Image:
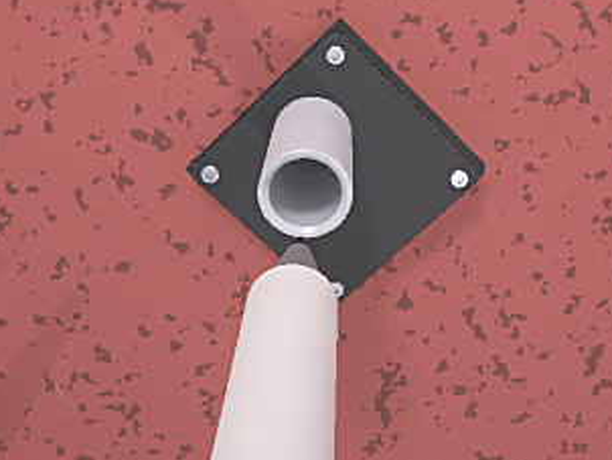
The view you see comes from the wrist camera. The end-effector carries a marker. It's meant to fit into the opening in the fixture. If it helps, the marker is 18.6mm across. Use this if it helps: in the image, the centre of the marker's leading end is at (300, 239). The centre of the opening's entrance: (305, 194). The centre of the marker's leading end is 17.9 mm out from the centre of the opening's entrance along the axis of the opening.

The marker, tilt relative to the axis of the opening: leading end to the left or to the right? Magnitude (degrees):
0°
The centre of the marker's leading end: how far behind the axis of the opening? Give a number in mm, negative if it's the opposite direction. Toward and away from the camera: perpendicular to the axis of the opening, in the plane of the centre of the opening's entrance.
4
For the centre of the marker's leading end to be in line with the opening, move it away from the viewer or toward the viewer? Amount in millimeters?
toward, 4 mm
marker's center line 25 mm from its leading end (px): (294, 288)
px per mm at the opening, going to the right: 3.9
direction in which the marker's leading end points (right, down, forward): [-0.03, -0.27, 0.96]
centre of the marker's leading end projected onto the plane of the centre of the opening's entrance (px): (304, 210)
